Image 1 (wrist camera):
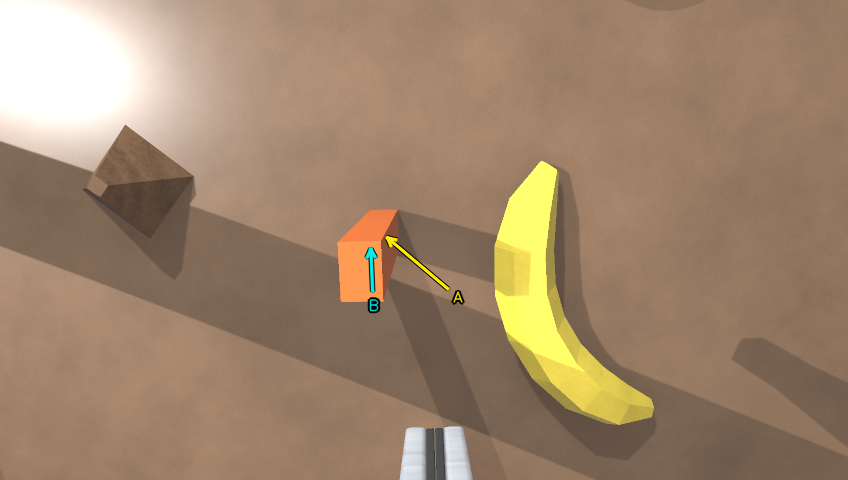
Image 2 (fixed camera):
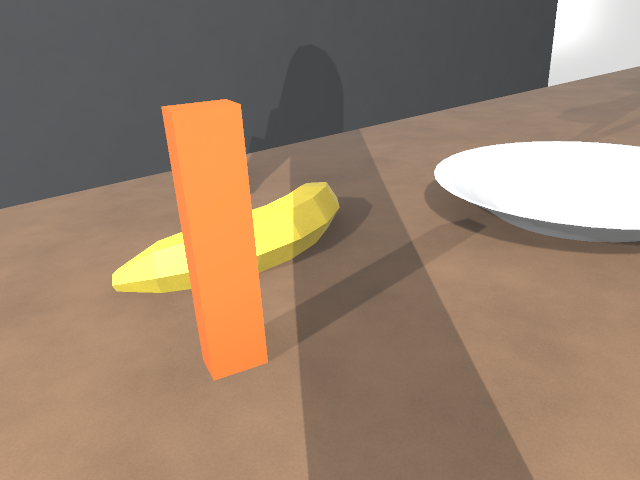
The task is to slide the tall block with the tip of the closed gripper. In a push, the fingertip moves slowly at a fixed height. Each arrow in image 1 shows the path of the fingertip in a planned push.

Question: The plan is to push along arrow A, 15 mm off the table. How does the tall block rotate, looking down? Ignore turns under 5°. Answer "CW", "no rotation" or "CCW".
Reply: CW
